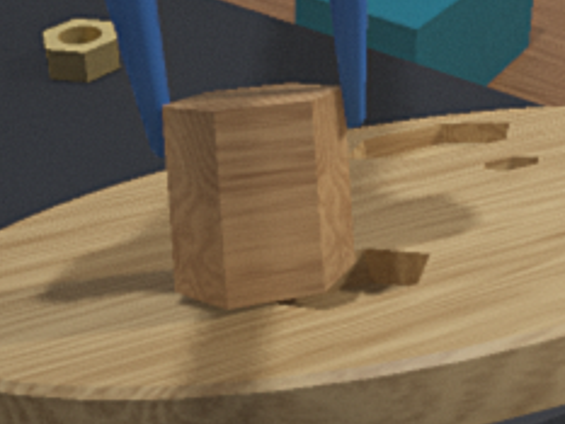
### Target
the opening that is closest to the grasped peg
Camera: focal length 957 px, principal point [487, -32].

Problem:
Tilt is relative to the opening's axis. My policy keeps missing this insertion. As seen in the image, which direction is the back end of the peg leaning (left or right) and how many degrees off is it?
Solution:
Right, 4 degrees

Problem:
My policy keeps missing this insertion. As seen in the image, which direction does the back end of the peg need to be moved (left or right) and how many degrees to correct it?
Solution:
Left, 4 degrees

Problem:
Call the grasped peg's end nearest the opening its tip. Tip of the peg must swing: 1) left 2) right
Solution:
2

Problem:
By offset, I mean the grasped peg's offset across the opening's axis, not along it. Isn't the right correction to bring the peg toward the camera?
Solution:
Yes

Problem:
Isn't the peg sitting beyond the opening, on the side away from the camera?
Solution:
Yes

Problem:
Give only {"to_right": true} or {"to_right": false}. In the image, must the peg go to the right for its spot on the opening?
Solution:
{"to_right": true}
